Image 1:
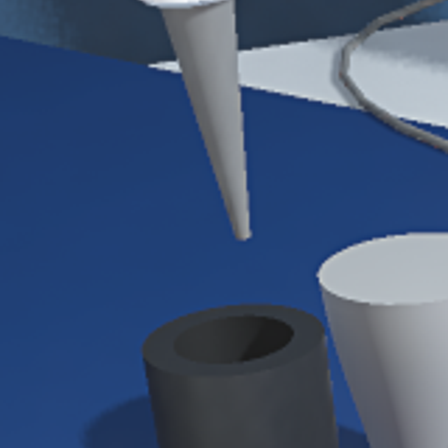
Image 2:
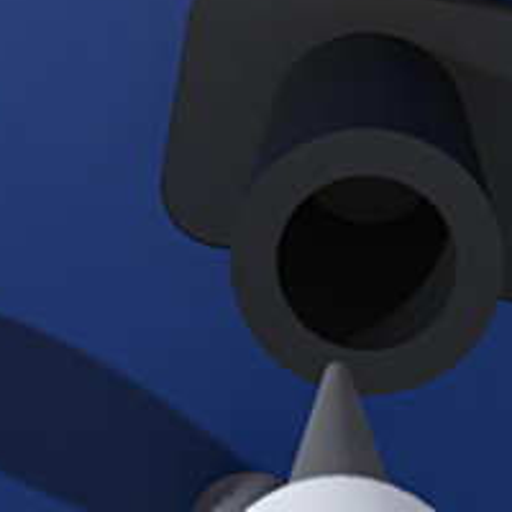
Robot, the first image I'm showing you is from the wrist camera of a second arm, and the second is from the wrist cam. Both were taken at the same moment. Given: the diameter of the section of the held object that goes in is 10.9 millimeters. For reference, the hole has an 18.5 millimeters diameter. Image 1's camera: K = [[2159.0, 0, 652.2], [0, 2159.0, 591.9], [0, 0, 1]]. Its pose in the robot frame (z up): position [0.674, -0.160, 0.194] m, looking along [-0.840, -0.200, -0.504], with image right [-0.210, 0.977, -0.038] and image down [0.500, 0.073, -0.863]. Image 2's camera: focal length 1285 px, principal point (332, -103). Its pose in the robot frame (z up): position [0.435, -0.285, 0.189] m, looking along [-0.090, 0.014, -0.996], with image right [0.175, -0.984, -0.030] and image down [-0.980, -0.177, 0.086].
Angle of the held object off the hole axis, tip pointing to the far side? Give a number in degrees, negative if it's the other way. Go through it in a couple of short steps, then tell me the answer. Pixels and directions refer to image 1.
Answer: If it were straight, the held object would be seen about 70° from end-on
It's seen about 66° from end-on
Its back end leans 70 - 66 = 4° to the near side, so its tip points to the far side
Answer: 4

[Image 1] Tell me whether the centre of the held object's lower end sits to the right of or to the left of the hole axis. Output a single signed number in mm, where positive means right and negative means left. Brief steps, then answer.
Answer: Tip at (243, 236), hole at (233, 339)
Gap along the axis ≈ 14.9 mm
Pushed straight in, it lands at (255, 326)
Its miss has a component of 23.8 px right
Scale that way ≈ 6.51 px/mm
Offset = 23.8 / 6.51 = 3.7 mm
Answer: 3.7

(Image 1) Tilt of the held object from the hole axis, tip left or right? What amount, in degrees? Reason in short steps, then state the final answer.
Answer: Tip at (243, 236)
30 mm back along its center line: (205, 48)
If it were straight, that would be at (215, 42)
The difference has a component of 10.6 px left
At about 6.96 px/mm, that's 10.6 / 6.96 = 1.5 mm
Its back end leans asin(1.5 / 30) = 3° that way, so its tip points right
Answer: 3° right

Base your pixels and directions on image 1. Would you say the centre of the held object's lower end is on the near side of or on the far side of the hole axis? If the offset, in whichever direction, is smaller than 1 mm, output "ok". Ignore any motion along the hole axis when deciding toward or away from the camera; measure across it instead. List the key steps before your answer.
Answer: Image 1: tip at (243, 236), hole at (233, 339)
Image 2: tip at (337, 374), hole at (366, 263)
Let g be the gap along the axis, d the offset away from image 1's camera, and s the offset to the right in image 1
s ≈ 3.7 mm
In image 1 it looks 15.3 mm out along the axis: 0.92 g + 0.39 d = 15.3
In image 2 it looks 9.7 mm out along the axis: 0.36 g + 0.9 d + 0.24 s = 9.7
Solving: g = 15.0 mm, d = 3.8 mm
Answer: far side
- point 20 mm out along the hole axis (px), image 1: (215, 216)
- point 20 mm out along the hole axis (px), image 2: (365, 348)
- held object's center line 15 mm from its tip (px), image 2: (338, 444)
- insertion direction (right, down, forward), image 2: [0.03, -0.09, 1.00]
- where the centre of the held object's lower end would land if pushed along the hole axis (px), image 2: (341, 307)
